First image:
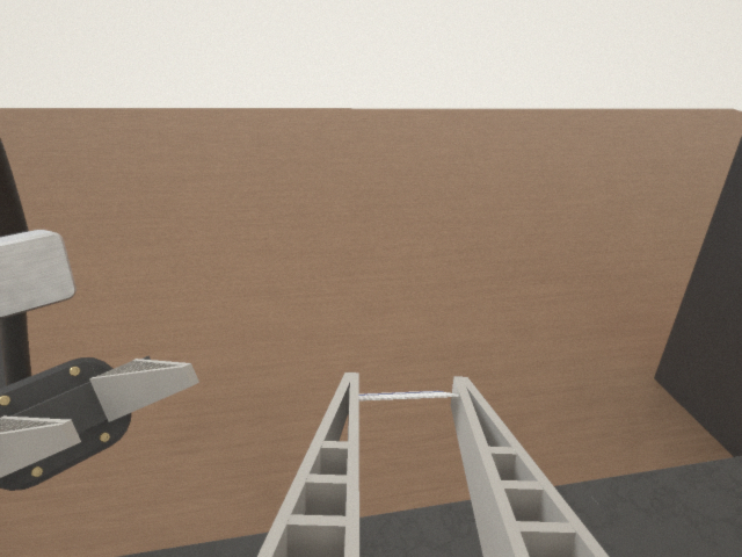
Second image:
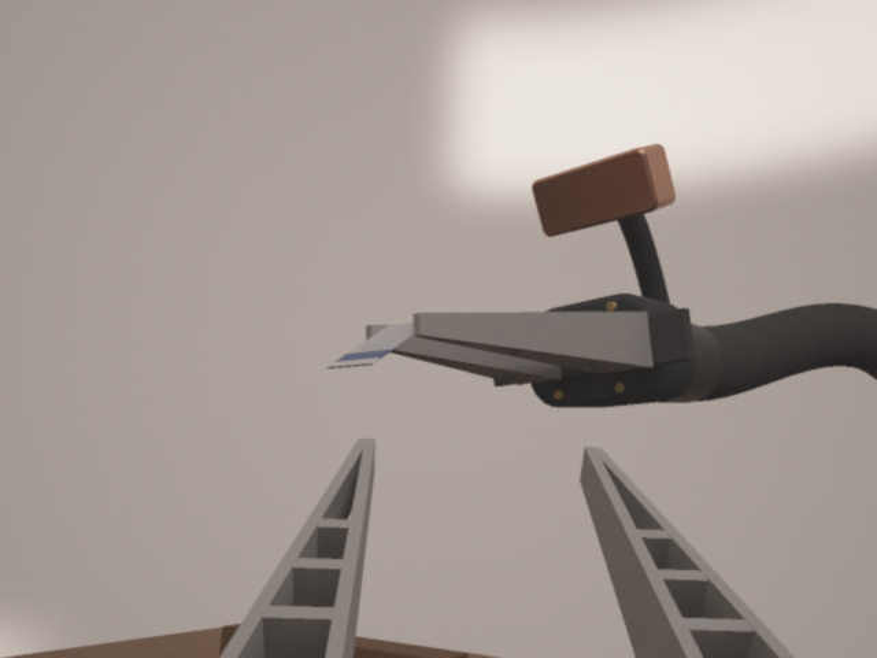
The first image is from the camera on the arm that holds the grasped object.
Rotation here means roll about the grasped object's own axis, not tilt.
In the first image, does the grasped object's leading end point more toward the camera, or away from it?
Away
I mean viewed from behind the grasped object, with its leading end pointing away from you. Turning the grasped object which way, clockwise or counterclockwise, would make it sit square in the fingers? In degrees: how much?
4° clockwise
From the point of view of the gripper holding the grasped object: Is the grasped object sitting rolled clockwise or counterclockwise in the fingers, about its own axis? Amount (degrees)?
4° counterclockwise
